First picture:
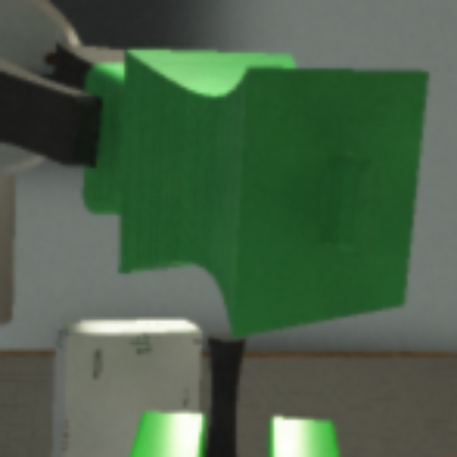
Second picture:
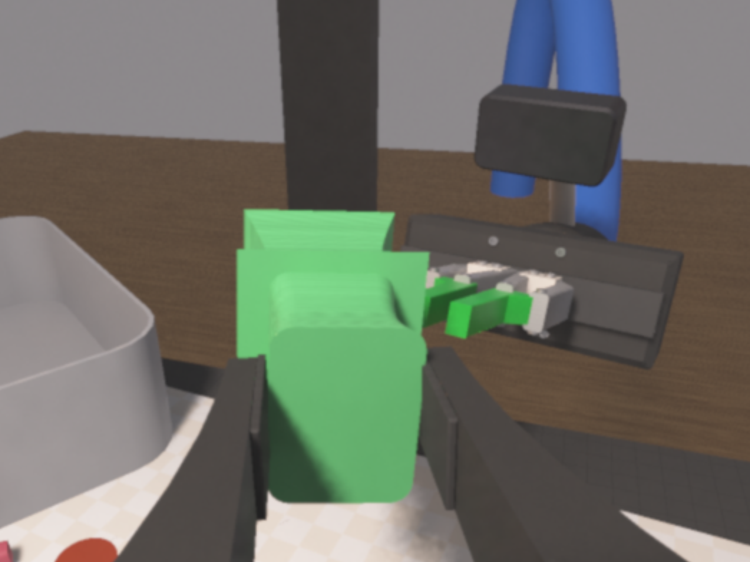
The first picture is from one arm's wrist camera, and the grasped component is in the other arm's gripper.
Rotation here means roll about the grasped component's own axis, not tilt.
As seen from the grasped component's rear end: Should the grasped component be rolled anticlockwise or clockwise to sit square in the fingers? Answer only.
anticlockwise

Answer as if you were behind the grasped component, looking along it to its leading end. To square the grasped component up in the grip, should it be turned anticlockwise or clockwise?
anticlockwise

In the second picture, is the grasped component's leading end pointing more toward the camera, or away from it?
away

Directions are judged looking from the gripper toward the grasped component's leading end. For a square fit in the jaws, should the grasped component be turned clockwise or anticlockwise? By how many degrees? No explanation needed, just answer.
anticlockwise, 5°

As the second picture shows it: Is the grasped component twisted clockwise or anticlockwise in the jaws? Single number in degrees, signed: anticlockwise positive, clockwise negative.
-5
